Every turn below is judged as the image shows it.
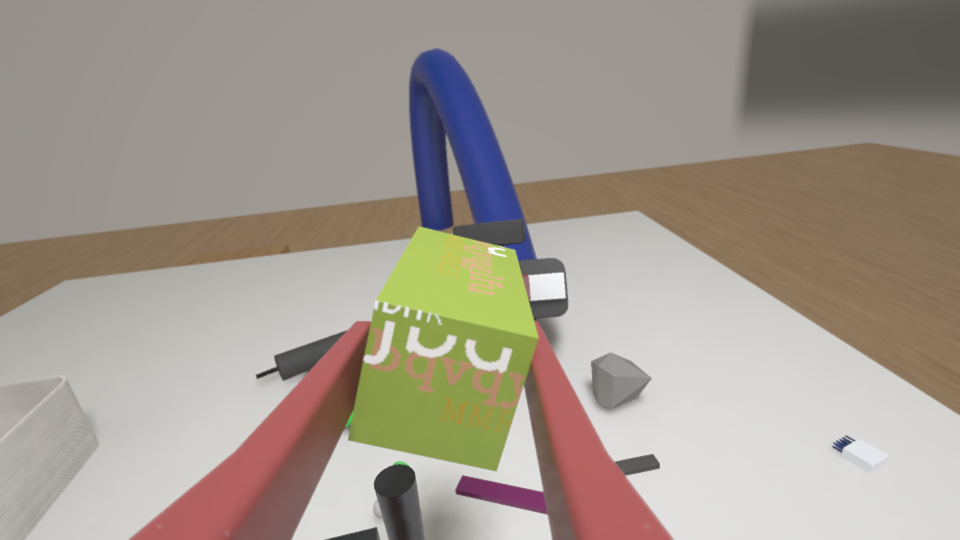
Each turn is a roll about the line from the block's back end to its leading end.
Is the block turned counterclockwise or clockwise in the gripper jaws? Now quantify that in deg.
14° clockwise

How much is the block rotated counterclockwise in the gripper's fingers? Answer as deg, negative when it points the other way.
-14
